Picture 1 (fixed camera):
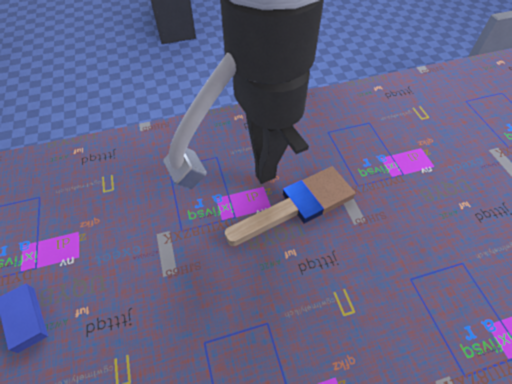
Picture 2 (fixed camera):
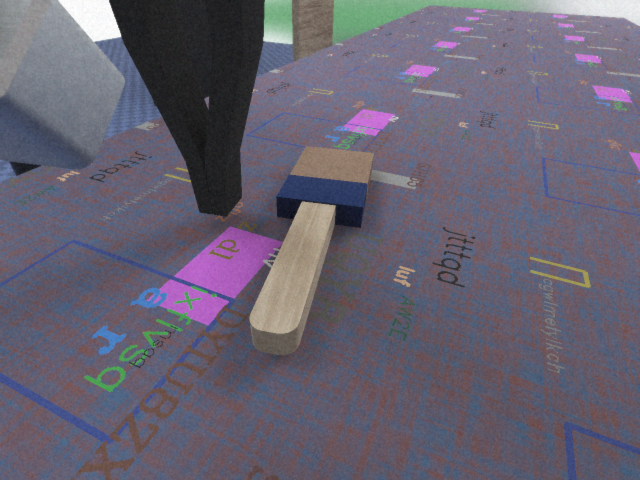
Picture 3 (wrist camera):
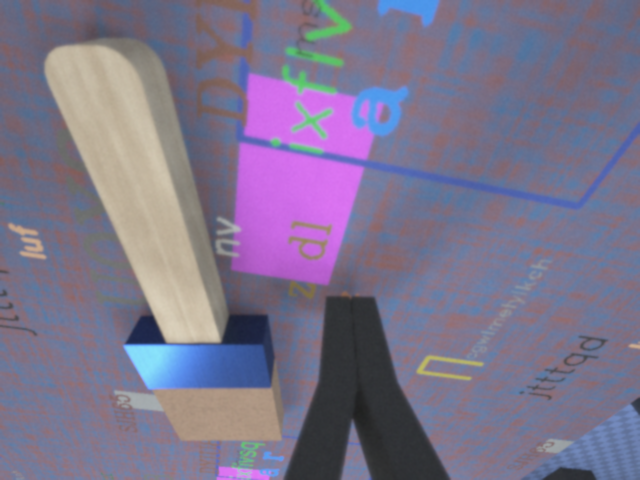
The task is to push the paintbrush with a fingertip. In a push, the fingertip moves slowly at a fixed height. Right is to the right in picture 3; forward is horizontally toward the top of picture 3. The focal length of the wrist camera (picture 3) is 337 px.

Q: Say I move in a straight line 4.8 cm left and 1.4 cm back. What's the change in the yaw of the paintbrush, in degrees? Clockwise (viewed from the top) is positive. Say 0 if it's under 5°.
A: 0

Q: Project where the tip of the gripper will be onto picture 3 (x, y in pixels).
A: (208, 344)

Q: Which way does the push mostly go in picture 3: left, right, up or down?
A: left

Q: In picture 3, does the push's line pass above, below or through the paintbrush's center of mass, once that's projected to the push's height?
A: Through it

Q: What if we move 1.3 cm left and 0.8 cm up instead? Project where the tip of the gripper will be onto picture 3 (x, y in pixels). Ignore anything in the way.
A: (307, 339)

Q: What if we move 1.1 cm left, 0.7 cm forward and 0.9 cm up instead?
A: (313, 327)

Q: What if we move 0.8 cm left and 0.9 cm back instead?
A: (325, 336)
